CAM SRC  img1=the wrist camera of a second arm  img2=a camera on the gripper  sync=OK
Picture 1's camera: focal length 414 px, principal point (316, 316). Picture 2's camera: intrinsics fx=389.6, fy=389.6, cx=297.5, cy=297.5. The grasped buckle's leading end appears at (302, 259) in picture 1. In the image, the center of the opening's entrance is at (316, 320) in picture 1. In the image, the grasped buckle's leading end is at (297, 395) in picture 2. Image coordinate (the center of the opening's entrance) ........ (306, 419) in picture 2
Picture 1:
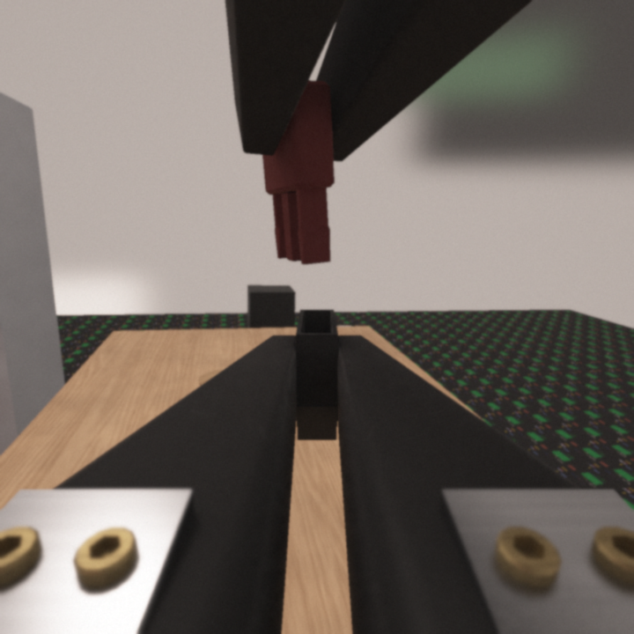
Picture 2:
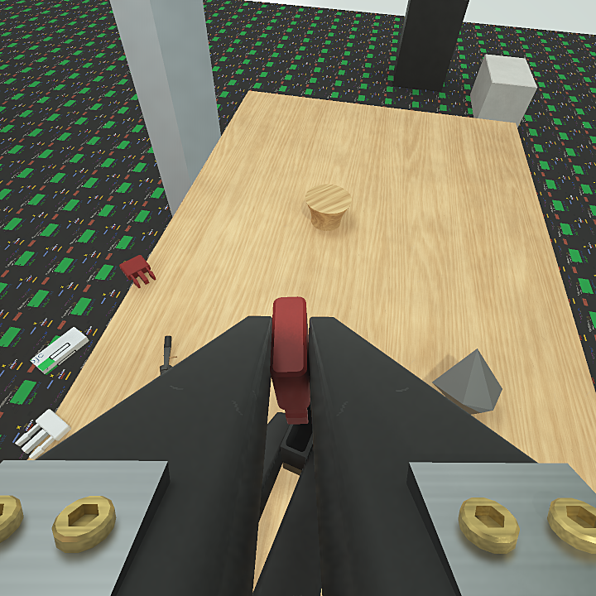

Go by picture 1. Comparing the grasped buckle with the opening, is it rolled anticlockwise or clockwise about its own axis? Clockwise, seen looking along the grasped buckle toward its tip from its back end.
anticlockwise
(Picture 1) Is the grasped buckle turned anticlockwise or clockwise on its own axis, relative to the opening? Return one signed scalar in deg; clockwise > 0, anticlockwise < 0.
-23.2
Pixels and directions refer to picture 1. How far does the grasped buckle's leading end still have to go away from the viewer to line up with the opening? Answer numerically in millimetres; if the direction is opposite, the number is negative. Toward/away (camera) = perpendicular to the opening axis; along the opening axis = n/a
-1.0
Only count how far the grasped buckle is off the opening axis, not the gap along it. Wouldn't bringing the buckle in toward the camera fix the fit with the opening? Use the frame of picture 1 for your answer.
Yes
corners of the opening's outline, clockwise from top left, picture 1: (303, 310), (330, 310), (333, 333), (300, 333)
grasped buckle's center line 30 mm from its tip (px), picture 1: (294, 143)
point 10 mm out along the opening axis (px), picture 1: (316, 285)
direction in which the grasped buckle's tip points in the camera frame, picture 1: [0.06, 0.97, 0.25]
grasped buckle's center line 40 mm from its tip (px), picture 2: (289, 333)
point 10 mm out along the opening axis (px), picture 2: (306, 409)
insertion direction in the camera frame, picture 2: [0.01, 0.63, 0.78]
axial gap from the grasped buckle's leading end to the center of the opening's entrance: 17.1 mm
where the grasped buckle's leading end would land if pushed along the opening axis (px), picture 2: (298, 413)
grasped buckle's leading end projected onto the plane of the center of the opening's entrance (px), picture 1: (302, 319)
